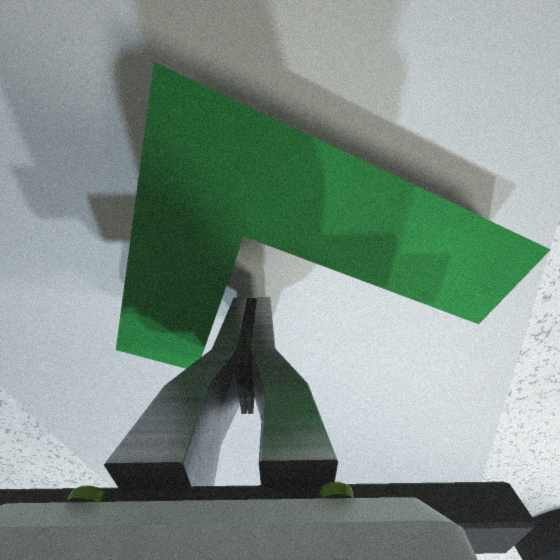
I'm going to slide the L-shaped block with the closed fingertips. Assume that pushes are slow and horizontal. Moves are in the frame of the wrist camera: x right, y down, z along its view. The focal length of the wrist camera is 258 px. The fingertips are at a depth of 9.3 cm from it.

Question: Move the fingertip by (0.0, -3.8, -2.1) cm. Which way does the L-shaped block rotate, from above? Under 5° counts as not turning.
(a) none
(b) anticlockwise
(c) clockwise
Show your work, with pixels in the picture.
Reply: The push goes from (253, 320) to (245, 197).
In the picture, it goes mostly up.
The center of mass is at (286, 237).
The push's line passes left of the center of mass.
Pushing up, left of the center of mass, turns it clockwise.
Answer: c
